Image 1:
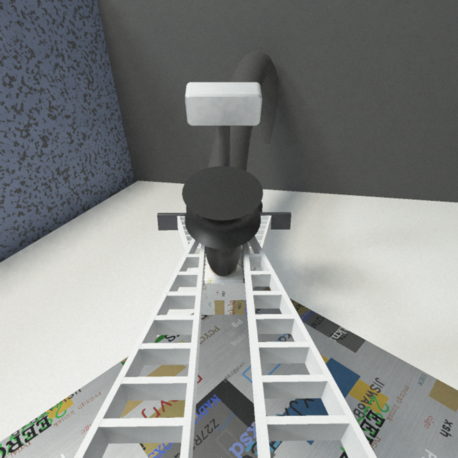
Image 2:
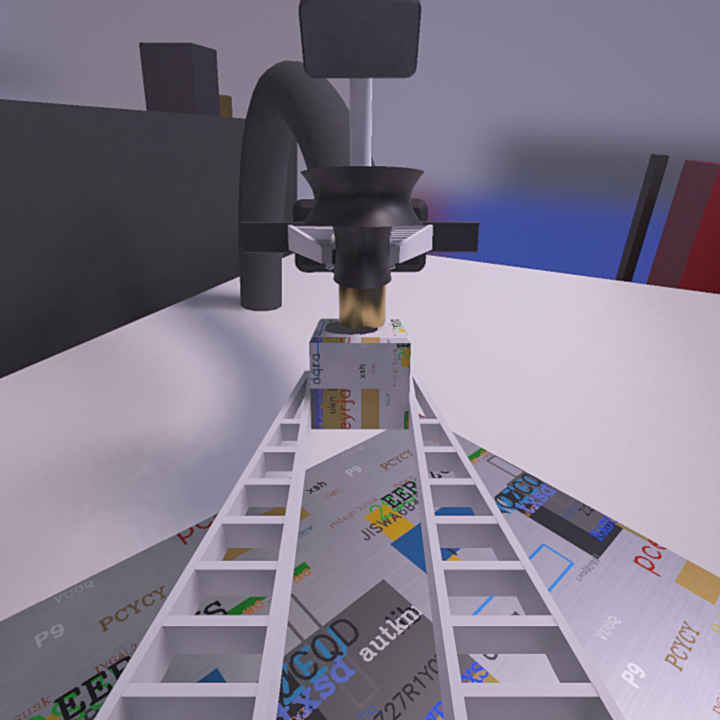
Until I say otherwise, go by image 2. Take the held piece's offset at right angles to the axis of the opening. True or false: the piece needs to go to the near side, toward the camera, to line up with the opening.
True

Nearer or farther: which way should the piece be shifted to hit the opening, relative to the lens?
Nearer

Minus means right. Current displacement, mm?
-4 mm

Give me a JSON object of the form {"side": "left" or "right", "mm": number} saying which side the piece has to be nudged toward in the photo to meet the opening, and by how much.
{"side": "left", "mm": 4}

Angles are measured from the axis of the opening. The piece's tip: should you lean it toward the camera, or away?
toward

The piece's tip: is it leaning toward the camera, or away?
away

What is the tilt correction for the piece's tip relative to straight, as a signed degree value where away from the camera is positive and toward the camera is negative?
-2.0°
